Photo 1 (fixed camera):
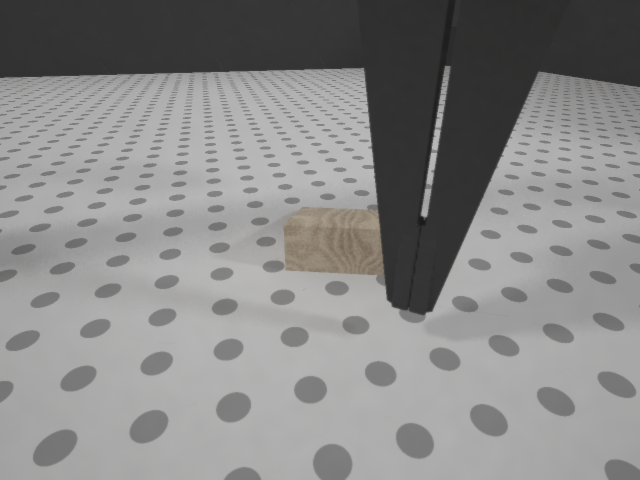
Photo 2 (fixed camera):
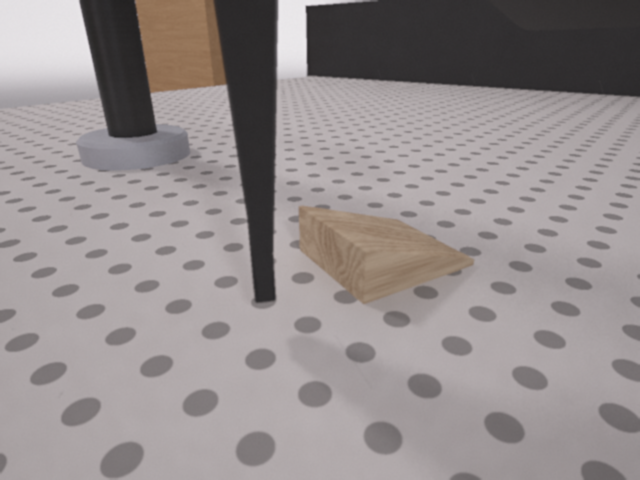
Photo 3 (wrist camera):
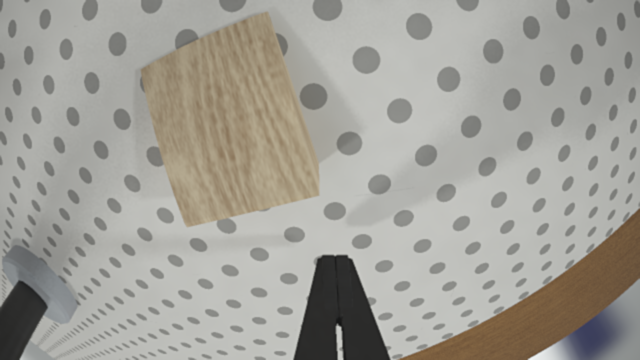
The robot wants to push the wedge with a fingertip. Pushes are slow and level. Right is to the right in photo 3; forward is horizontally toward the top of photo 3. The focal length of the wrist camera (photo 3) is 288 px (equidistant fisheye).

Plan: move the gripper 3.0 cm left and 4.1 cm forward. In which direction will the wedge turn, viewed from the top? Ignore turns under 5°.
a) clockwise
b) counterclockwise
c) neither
c
